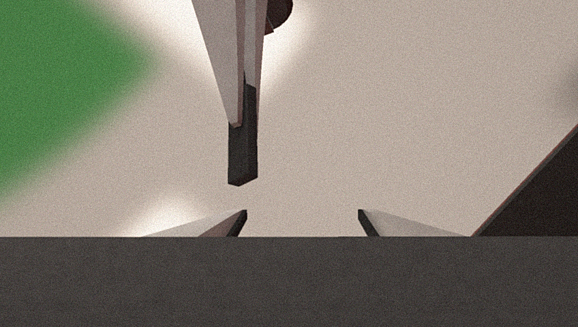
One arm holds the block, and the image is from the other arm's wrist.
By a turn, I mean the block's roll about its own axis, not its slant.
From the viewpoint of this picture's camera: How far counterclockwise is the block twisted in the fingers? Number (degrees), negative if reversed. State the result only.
29
